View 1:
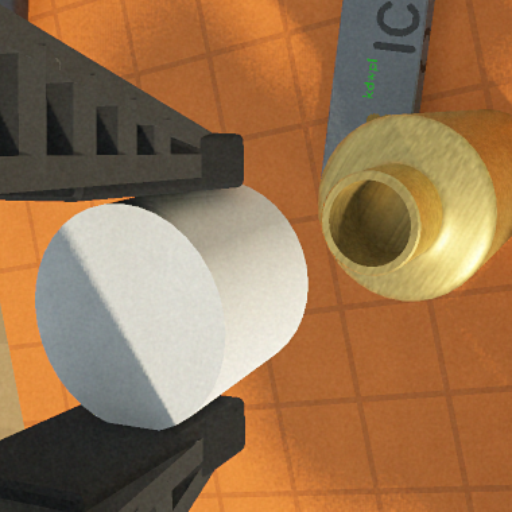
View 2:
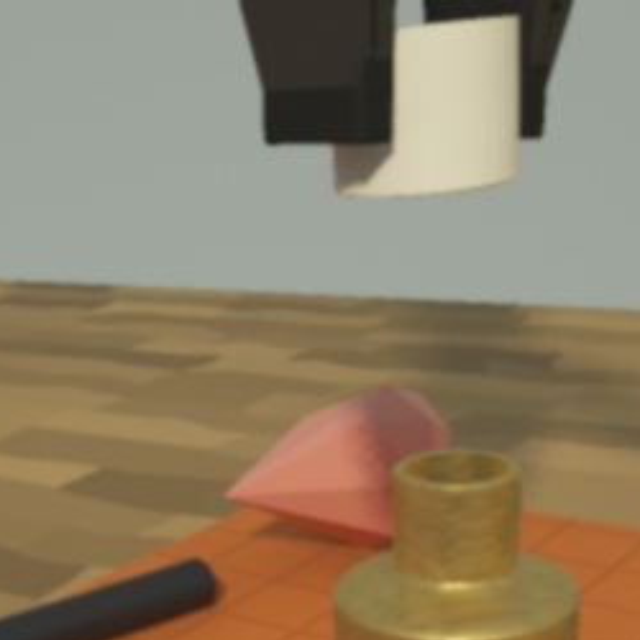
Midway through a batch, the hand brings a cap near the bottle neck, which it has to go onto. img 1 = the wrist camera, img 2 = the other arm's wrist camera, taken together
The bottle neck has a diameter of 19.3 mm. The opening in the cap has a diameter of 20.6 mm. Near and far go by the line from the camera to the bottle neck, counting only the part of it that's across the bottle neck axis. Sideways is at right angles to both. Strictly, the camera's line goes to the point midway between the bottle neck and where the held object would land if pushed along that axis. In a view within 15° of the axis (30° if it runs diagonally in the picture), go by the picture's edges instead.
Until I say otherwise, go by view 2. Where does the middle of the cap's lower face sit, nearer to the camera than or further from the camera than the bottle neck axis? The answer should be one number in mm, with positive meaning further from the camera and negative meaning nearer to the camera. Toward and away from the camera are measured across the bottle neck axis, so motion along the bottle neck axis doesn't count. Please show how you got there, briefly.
View 2: leading end at (425, 184), bottle neck at (456, 467)
View 1: leading end at (223, 273), bottle neck at (369, 223)
Let g be the gap along the axis, d the offset away from view 2's camera, and s the offset to the right in view 2
s ≈ -4.8 mm
In view 2 it looks 38.9 mm out along the axis: 0.96 g + 0.29 d = 38.9
In view 1 it looks -1.8 mm across the axis (down is positive): -0.96 d - 0.27 s = -1.8
Solving: g = 39.5 mm, d = 3.2 mm
Answer: +3.2
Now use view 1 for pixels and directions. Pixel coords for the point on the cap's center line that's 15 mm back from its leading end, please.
(151, 306)
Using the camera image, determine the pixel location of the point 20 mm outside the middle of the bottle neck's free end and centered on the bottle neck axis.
(323, 243)
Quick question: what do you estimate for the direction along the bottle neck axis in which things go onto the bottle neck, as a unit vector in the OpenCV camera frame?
[0.34, -0.06, 0.94]
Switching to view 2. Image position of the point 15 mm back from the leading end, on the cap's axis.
(421, 64)
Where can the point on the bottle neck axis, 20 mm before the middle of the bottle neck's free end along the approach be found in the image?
(458, 332)
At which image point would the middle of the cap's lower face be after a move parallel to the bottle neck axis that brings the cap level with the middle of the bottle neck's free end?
(424, 461)
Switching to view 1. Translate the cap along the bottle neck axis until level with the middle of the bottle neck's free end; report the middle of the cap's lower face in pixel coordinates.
(339, 225)
